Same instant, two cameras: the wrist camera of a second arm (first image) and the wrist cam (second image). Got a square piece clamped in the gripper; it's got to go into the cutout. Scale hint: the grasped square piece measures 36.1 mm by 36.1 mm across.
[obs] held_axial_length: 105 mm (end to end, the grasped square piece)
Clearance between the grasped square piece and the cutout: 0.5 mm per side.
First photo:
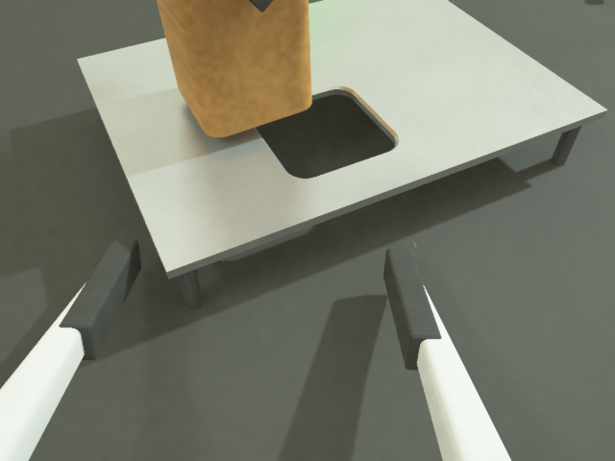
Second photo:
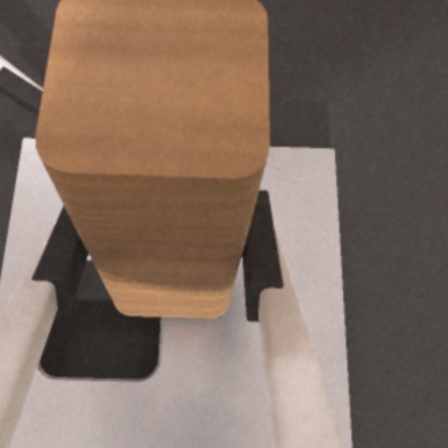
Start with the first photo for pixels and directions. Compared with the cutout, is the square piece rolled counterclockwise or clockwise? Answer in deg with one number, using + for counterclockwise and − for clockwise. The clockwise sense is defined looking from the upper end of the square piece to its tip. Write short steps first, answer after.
Across its tip, its midline runs from (190, 110) to (293, 77)
Matched to the cutout, that would run from (190, 110) to (293, 77)
So it's rolled about 0°
Final answer: 0
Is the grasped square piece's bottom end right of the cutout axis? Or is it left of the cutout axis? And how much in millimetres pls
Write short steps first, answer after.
Tip at (243, 93), cutout at (322, 127)
Gap along the axis ≈ 5.0 mm
Pushed straight in, it lands at (244, 106)
Its miss has a component of 76.6 px left
Scale that way ≈ 3.09 px/mm
Offset = 76.6 / 3.09 = 24.8 mm
Final answer: 24.8 mm left
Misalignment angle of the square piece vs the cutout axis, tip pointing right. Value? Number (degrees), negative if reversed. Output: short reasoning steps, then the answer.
Tip at (243, 93)
30 mm back along its center line: (230, 3)
If it were straight, that would be at (234, 3)
The difference has a component of 3.8 px left
At about 3.53 px/mm, that's 3.8 / 3.53 = 1.1 mm
Its upper end leans asin(1.1 / 30) = 2° that way, so its tip points right
Final answer: 2
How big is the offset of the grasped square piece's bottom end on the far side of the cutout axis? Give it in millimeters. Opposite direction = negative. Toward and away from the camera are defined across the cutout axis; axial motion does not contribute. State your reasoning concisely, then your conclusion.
The first photo: tip at (243, 93), cutout at (322, 127)
The second photo: tip at (173, 260), cutout at (102, 316)
Let g be the gap along the axis, d the offset away from the first photo's camera, and s the offset to the right in the first photo
s ≈ -24.8 mm
In the first photo it looks 10.5 mm out along the axis: 0.8 g + 0.6 d + 0.05 s = 10.5
In the second photo it looks -1.6 mm out along the axis: 0.22 g - 0.9 d - 0.37 s = -1.6
Solving: g = 4.8 mm, d = 13.1 mm
Final answer: 13.1
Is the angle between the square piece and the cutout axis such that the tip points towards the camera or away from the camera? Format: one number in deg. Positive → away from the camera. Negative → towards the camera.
1
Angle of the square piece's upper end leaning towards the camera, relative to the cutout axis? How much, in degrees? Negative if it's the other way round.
1
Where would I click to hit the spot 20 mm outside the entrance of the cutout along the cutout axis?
(323, 72)
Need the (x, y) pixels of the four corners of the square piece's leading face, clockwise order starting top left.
(173, 81), (271, 52), (318, 106), (210, 142)
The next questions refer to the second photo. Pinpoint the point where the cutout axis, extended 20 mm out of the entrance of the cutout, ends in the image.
(92, 304)
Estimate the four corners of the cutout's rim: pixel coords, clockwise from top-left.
(50, 257), (164, 260), (157, 379), (35, 376)
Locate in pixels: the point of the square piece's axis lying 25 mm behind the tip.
(171, 235)
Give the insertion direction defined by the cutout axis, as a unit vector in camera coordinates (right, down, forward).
[-0.03, 0.38, 0.92]
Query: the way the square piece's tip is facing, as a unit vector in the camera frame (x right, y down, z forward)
[-0.04, 0.42, 0.91]
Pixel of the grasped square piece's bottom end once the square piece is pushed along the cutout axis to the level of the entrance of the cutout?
(174, 264)
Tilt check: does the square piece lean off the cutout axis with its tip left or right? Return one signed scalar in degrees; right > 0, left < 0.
0
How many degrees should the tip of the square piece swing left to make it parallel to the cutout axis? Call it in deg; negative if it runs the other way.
0
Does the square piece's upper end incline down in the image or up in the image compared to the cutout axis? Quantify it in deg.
2 degrees up
